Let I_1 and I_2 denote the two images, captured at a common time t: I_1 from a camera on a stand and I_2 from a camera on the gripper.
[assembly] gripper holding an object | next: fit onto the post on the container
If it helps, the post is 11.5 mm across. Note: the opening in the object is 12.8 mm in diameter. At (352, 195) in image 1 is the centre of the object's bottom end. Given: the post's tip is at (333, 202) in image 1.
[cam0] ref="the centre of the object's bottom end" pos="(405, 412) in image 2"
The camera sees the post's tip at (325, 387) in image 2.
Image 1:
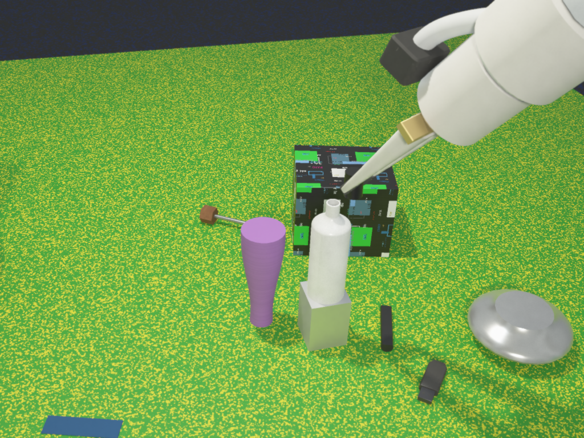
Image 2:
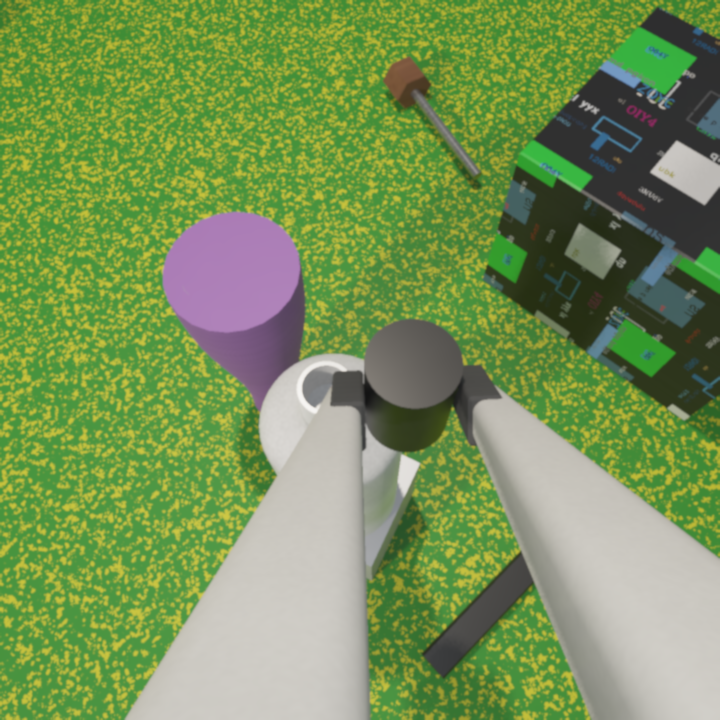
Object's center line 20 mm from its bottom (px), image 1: (354, 173)
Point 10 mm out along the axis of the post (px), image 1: (334, 192)
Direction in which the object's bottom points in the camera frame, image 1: [-0.02, 0.86, 0.52]
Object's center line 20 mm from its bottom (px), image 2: (412, 367)
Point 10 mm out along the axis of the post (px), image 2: (321, 368)
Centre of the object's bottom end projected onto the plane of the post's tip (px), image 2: (405, 419)
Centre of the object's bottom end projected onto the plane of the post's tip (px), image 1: (352, 199)

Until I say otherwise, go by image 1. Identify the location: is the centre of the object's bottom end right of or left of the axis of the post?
Right

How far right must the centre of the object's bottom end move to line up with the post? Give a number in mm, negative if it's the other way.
-15

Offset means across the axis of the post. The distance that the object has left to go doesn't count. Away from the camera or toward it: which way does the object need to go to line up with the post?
toward

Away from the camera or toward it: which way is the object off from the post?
away

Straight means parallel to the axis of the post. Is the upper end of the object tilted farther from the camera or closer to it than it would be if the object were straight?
farther

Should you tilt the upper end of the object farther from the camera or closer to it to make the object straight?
closer

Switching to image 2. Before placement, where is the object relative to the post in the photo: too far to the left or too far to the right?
It's too far to the right.

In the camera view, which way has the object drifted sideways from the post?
To the right
